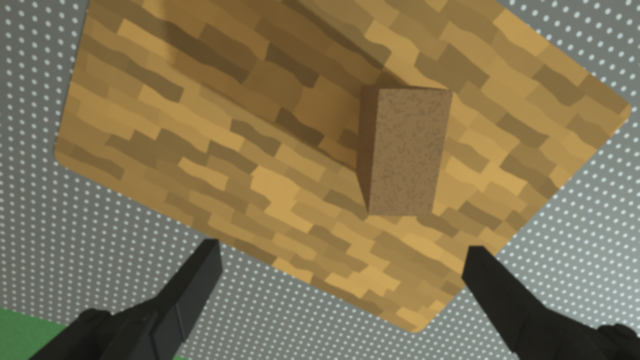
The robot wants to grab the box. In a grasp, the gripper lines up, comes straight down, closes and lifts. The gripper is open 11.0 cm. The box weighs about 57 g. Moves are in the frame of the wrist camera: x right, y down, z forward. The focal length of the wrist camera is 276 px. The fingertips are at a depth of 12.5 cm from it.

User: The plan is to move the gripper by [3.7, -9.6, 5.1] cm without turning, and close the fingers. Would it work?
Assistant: Yes

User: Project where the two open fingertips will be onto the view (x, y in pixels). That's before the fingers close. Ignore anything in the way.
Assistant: [307, 83] and [480, 86]

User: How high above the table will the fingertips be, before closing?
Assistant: 4.6 cm

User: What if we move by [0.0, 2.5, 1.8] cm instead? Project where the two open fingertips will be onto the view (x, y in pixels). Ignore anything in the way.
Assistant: [233, 293] and [446, 299]

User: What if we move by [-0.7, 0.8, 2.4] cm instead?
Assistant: [223, 258] and [427, 263]

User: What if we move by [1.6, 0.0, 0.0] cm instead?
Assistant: [255, 255] and [499, 261]

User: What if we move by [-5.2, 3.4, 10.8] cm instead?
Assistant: [205, 261] and [335, 264]

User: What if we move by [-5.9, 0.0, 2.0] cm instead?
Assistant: [121, 245] and [330, 250]

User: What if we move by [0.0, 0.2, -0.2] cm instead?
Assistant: [219, 261] and [467, 268]

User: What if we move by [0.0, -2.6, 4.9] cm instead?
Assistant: [249, 193] and [423, 197]

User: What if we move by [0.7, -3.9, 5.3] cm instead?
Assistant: [260, 172] and [431, 176]
